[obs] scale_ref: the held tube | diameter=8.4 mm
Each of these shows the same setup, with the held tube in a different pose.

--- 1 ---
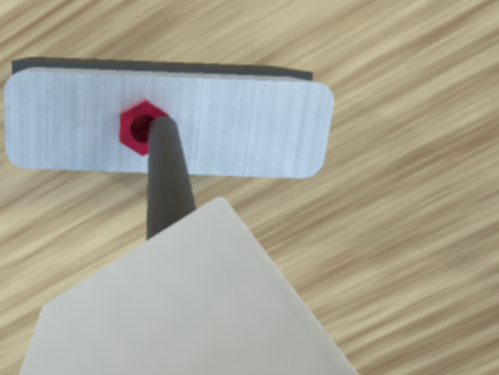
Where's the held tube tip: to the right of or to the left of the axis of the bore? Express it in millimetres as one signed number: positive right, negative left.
5.0

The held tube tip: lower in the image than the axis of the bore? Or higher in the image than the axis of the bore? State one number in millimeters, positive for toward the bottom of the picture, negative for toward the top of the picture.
-0.8

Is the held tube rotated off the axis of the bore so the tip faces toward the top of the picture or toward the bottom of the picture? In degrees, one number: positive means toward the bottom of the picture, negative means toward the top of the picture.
-3

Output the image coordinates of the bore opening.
(144,129)

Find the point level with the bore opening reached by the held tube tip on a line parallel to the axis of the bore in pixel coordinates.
(160,126)

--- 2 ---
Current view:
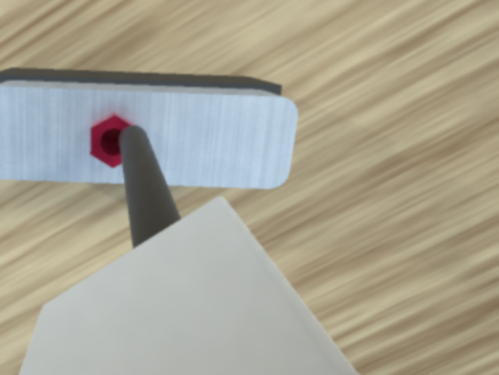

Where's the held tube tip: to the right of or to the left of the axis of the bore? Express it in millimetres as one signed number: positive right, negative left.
5.5

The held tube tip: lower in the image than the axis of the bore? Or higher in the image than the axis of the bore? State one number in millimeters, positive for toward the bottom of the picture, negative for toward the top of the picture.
-2.9

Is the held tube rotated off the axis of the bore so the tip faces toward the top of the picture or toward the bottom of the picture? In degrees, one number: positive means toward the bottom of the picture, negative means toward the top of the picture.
-1

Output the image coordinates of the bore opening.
(113,142)

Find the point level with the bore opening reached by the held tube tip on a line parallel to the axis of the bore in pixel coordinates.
(131,132)

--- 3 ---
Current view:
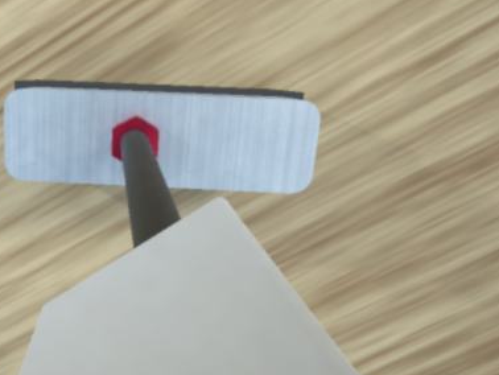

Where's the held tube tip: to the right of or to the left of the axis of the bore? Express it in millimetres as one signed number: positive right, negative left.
-0.2

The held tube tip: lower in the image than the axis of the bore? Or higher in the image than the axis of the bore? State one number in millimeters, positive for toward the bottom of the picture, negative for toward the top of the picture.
-1.3

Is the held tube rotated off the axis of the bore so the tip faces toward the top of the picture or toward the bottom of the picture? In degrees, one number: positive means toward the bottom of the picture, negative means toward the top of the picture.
-4

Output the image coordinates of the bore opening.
(135,143)

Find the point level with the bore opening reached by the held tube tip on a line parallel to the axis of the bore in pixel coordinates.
(134,139)
